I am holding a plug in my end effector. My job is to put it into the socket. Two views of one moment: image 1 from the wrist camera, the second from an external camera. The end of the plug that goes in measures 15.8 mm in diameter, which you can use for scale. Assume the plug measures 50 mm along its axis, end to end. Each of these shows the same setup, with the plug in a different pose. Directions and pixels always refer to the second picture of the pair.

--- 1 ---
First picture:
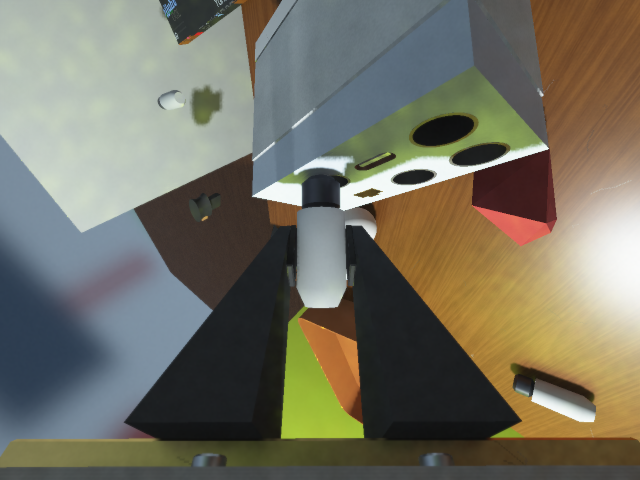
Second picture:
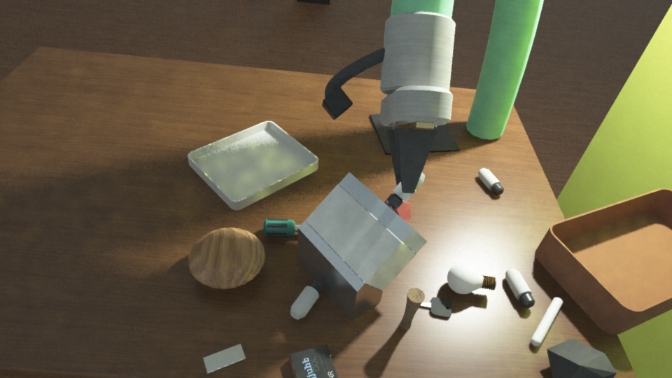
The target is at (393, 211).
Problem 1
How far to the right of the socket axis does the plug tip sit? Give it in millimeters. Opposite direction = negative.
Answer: -7
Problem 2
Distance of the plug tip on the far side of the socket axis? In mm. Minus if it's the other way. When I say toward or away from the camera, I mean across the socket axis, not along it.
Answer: -5
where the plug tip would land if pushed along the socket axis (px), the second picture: (389, 207)
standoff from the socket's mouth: 2 mm

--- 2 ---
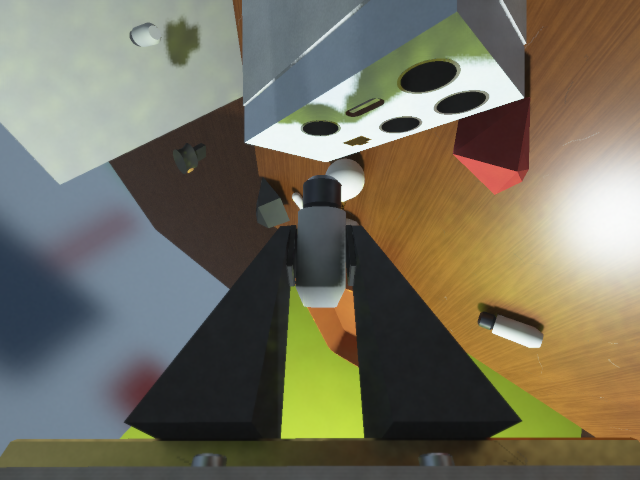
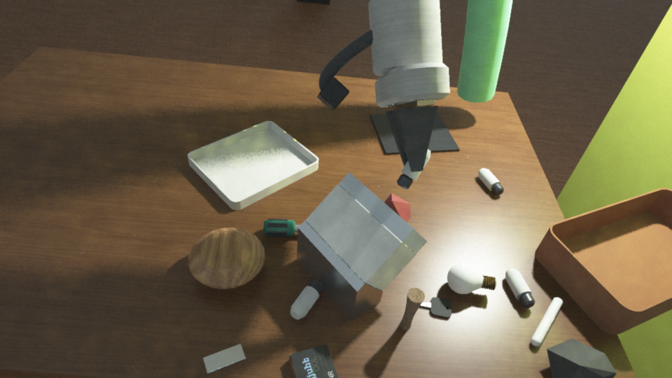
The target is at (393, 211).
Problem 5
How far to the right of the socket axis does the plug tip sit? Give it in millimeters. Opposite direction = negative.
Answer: -12
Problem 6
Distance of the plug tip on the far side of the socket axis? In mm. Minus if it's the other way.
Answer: -3
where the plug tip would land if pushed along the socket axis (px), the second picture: (385, 204)
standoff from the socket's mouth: 26 mm
